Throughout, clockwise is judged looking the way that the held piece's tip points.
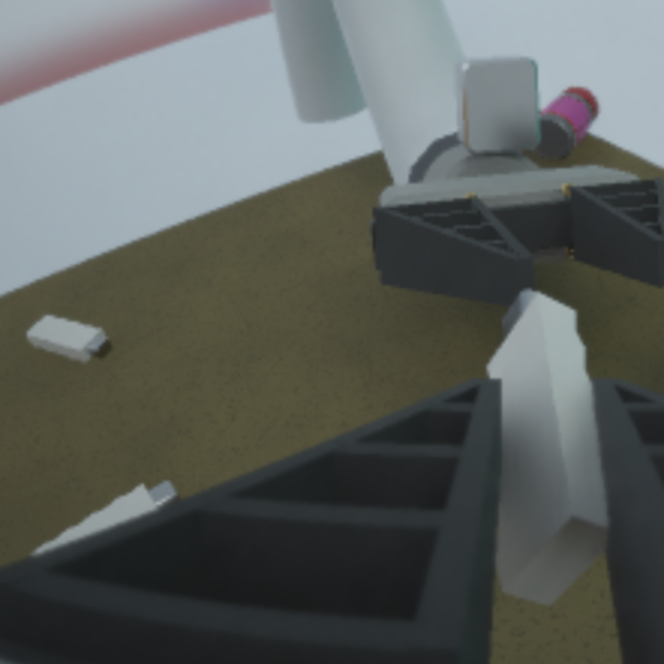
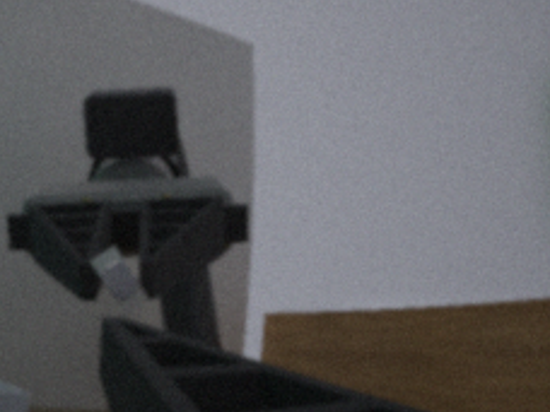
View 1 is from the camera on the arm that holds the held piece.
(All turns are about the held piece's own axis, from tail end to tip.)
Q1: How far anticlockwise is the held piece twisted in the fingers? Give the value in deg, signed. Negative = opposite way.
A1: -30.9

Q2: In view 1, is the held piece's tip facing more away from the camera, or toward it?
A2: away

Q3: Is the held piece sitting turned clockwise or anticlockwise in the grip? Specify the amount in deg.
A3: 30.9° clockwise
